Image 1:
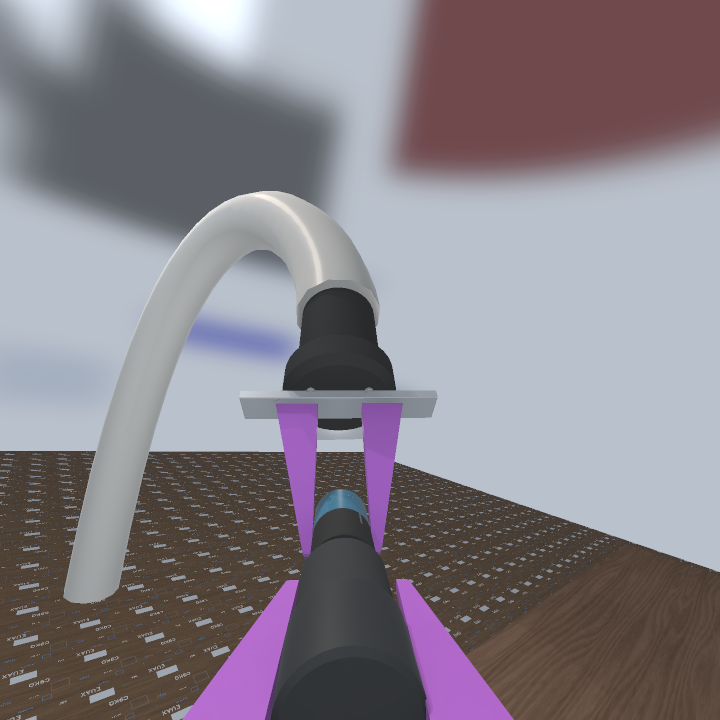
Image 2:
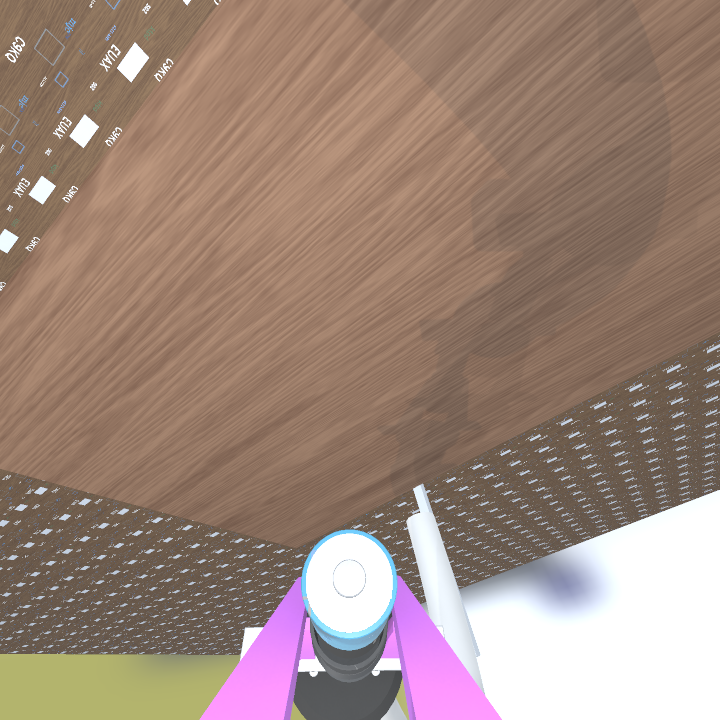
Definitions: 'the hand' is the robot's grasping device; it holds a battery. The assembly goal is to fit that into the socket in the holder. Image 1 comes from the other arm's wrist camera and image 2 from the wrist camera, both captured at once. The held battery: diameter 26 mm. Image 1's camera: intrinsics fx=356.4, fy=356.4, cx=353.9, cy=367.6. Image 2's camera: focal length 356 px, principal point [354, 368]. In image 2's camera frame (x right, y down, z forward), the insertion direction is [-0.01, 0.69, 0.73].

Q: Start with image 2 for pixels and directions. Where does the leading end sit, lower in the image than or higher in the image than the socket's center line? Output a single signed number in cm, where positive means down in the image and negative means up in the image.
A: -0.06
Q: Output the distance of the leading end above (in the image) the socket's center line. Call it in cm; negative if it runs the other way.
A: 0.06
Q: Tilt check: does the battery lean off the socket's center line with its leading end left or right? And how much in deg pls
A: 0°
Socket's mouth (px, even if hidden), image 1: [343, 580]
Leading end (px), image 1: [343, 569]
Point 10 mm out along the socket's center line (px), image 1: [342, 564]
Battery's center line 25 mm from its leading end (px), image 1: [342, 537]
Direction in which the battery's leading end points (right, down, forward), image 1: [0.06, 0.00, -1.00]
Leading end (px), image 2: [349, 613]
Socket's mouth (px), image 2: [348, 619]
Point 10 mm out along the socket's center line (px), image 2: [348, 614]
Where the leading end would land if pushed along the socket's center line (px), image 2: [349, 617]
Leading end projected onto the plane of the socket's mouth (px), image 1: [344, 582]
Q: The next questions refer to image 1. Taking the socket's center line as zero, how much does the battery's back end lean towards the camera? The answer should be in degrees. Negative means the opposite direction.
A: 0
